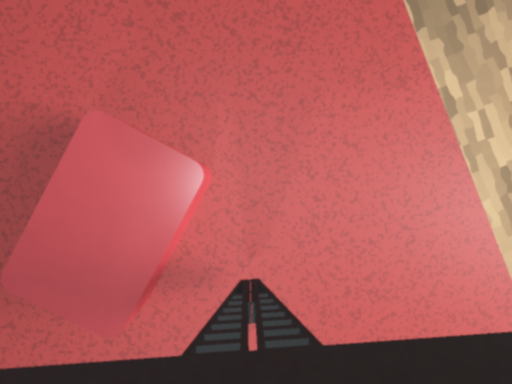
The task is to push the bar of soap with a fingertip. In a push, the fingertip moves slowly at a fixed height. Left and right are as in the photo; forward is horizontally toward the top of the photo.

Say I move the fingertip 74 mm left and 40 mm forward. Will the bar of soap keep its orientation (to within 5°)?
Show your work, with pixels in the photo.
The push goes from [250, 287] to [93, 208].
In the photo, it goes mostly left.
The center of mass is at [119, 221].
The push's line passes through the center of mass.
Pushing left, through the center of mass, slides it with almost no turn.
Answer: Yes

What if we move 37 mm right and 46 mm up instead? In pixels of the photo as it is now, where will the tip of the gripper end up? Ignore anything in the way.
[374, 355]

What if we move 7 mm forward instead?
[250, 275]
